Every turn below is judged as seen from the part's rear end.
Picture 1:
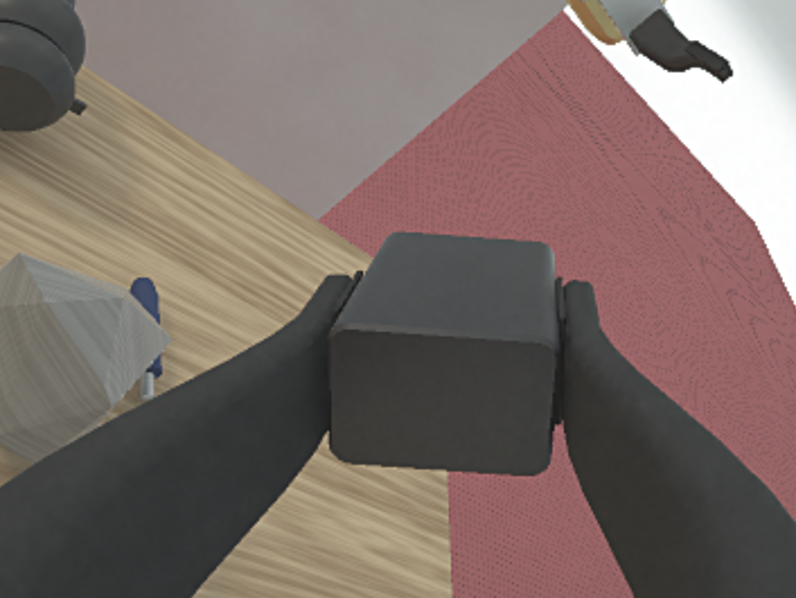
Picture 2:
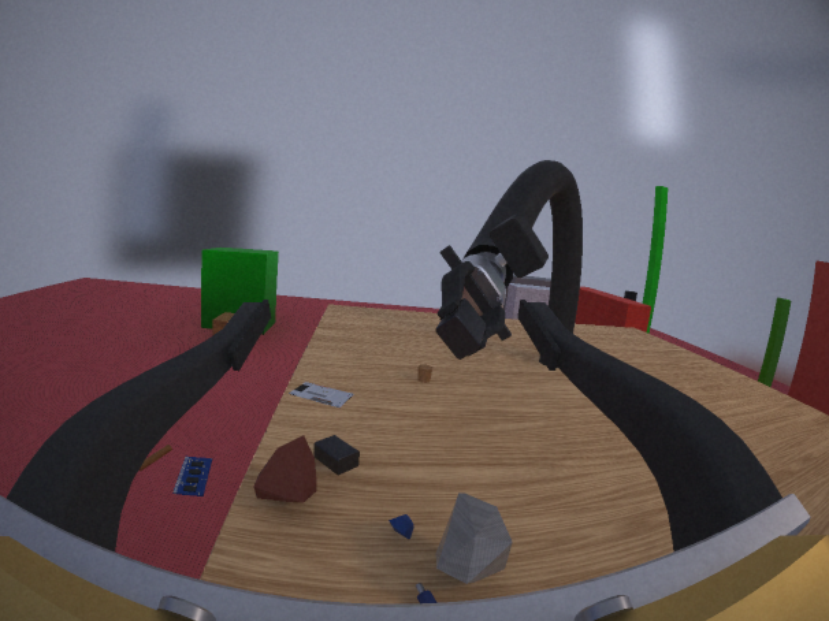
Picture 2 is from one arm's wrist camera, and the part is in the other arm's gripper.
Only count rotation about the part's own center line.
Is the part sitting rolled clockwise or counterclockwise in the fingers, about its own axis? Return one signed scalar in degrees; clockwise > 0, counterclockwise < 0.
2.7
